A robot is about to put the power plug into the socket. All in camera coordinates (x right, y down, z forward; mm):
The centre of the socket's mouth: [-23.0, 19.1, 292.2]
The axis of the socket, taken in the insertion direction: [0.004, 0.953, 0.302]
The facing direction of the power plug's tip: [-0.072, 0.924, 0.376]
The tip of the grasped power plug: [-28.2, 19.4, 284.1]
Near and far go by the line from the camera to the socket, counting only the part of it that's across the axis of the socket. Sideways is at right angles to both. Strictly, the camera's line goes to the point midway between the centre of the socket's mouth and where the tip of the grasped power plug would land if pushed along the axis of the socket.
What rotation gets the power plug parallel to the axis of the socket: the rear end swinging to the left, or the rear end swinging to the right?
left
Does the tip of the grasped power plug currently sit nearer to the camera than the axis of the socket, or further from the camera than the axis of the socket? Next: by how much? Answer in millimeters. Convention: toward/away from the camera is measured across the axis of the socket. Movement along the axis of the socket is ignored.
7.2 mm nearer
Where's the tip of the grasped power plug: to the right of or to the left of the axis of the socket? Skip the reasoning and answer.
left
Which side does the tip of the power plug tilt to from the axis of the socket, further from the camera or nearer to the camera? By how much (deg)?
5 degrees further
